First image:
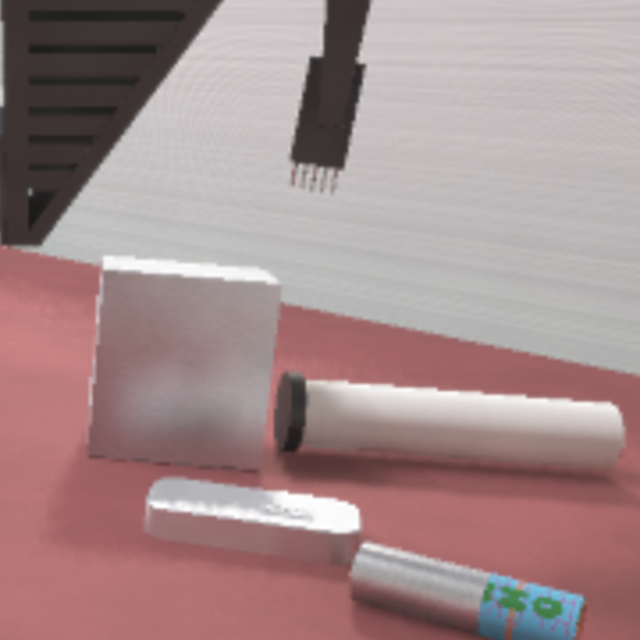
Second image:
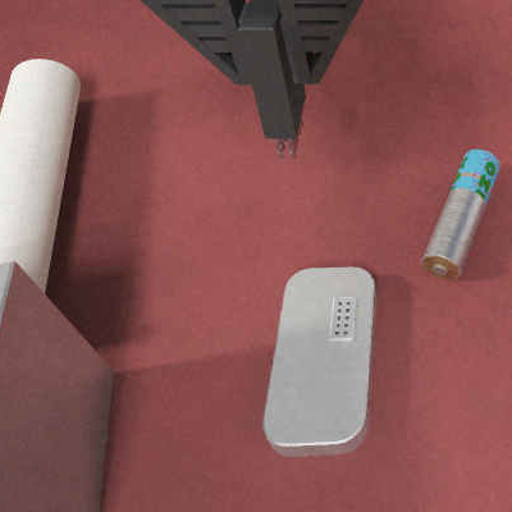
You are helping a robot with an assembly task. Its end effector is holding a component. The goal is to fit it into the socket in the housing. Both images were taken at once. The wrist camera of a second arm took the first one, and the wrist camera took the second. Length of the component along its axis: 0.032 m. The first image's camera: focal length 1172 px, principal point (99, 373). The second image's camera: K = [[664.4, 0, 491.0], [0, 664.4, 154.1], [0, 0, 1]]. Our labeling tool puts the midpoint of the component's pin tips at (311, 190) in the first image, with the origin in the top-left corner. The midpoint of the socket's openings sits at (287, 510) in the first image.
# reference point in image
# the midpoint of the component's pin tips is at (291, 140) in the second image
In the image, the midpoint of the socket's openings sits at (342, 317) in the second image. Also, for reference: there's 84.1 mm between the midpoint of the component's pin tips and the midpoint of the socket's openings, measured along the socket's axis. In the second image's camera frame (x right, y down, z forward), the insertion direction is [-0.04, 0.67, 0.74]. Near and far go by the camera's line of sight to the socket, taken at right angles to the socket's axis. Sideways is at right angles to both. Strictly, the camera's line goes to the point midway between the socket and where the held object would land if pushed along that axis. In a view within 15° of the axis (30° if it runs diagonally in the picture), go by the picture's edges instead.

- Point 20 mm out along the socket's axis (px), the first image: (296, 437)
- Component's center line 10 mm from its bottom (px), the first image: (319, 150)
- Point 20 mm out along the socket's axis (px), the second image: (334, 283)
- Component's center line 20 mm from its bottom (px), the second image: (275, 63)
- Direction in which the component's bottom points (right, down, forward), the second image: [-0.05, 0.73, 0.68]
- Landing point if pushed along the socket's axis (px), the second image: (342, 328)
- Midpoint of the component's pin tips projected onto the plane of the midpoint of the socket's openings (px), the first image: (272, 508)
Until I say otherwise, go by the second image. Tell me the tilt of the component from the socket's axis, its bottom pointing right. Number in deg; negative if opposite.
-2.2
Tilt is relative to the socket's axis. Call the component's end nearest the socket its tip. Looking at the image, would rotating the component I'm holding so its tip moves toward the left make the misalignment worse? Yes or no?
Yes
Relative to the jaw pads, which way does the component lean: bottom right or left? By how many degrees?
0.8 deg left
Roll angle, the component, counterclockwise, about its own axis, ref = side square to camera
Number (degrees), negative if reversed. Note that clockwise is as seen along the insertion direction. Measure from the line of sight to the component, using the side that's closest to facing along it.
-16.3
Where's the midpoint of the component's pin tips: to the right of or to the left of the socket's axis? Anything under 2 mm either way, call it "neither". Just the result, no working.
neither
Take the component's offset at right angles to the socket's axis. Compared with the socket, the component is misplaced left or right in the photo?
Left
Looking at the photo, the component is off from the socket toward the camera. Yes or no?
Yes
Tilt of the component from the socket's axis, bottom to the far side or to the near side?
Near side
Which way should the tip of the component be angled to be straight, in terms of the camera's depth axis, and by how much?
Away from the camera, 4.2°
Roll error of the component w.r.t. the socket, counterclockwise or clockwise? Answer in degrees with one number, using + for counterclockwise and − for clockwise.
0.0
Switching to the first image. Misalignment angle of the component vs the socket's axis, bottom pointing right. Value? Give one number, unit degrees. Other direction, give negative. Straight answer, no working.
-4.7
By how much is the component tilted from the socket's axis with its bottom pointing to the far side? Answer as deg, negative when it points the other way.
0.8
